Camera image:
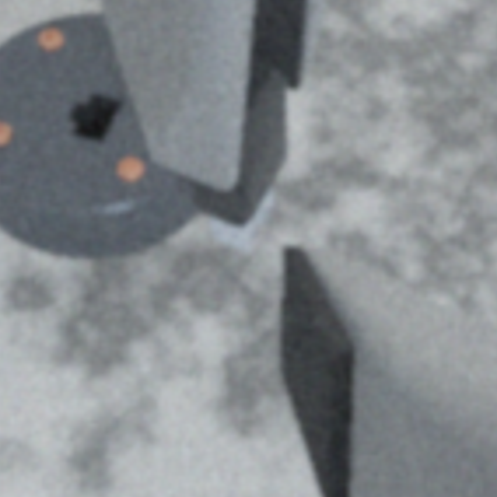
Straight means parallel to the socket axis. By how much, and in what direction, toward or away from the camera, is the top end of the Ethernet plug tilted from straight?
6.6° toward the camera

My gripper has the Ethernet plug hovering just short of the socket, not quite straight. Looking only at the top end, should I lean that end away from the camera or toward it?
Away from the camera.

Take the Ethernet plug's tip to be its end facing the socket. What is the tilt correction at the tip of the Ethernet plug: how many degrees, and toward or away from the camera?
6.6° toward the camera

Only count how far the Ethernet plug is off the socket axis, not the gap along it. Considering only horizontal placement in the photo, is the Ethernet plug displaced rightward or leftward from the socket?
It's displaced rightward.

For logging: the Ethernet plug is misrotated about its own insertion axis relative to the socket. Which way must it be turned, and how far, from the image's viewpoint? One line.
counterclockwise 9.4 degrees

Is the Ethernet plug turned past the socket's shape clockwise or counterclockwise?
clockwise

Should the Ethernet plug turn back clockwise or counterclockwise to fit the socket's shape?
counterclockwise

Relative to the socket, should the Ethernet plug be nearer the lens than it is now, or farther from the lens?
Farther

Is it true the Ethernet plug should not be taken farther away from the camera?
No

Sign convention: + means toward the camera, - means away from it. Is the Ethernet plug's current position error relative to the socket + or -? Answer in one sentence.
The error is +.
